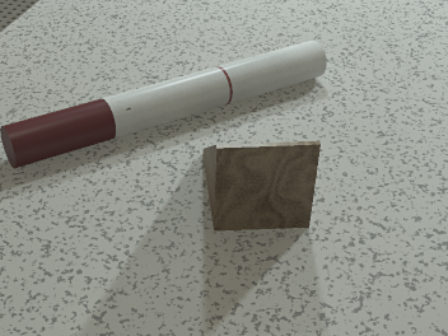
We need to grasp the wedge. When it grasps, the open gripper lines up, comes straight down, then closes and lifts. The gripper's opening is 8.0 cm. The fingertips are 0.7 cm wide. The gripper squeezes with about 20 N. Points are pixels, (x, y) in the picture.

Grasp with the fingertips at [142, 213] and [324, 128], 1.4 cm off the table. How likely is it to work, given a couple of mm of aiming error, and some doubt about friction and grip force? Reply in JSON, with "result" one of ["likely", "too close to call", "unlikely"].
{"result": "too close to call"}
